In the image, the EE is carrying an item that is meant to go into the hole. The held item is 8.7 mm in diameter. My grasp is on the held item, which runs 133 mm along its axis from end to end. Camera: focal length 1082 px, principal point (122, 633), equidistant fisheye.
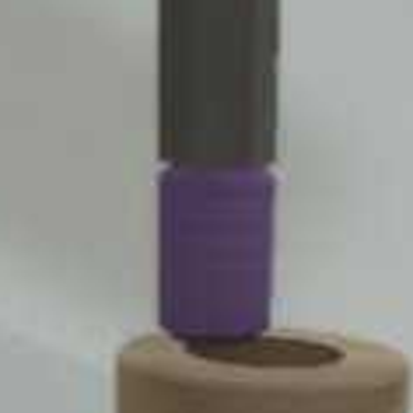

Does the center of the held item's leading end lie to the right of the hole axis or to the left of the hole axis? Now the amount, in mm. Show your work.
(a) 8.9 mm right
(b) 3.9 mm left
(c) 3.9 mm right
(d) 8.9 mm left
Leading end at (213, 335), hole at (264, 350)
Gap along the axis ≈ 0.3 mm
Pushed straight in, it lands at (213, 339)
Its miss has a component of 51.8 px to the left
Scale that way ≈ 13.36 px/mm
Offset = 51.8 / 13.36 = 3.9 mm
=> b
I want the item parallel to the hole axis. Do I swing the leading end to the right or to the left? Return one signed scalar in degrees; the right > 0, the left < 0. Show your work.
Leading end at (213, 335)
20 mm back along its center line: (218, 74)
If it were straight, that would be at (218, 74)
The difference has a component of 0.8 px to the right
At about 13.83 px/mm, that's 0.8 / 13.83 = 0.1 mm
Its tail end leans asin(0.1 / 20) = 0° that way
=> 0
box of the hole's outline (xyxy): [184, 335, 345, 368]
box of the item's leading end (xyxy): [170, 325, 257, 346]
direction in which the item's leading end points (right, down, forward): [0.00, 0.87, 0.50]
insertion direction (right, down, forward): [0.00, 0.89, 0.45]
